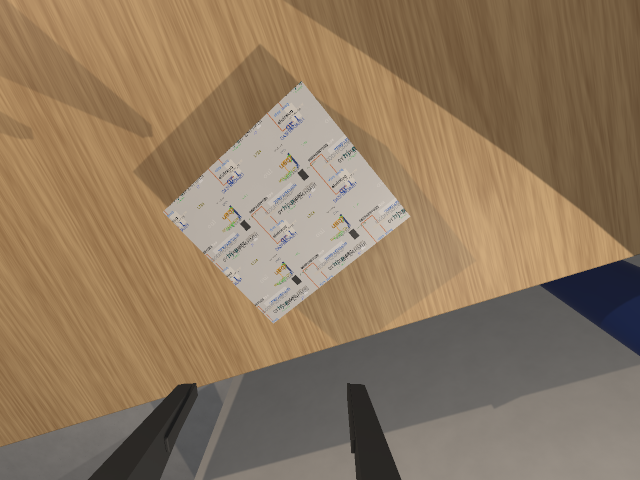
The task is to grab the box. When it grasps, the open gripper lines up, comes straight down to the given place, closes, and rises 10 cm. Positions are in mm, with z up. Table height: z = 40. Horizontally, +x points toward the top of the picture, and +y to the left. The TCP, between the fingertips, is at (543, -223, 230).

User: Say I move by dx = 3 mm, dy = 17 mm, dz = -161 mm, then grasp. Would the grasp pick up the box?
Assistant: No

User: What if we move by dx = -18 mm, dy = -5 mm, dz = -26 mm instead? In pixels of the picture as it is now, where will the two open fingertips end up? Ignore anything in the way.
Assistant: (230, 384) and (353, 384)

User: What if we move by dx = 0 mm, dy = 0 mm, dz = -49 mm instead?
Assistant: (229, 325) and (341, 325)

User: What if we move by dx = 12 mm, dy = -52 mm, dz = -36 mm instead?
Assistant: (327, 318) and (451, 318)

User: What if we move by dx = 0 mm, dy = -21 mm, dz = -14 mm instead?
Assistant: (256, 367) and (393, 367)

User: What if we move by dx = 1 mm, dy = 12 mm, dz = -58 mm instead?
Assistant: (211, 316) and (318, 316)

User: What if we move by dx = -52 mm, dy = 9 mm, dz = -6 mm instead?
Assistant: (193, 474) and (323, 475)

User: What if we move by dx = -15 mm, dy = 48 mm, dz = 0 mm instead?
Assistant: (85, 417) and (228, 418)

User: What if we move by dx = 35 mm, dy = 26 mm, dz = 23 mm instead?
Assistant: (80, 343) and (270, 343)
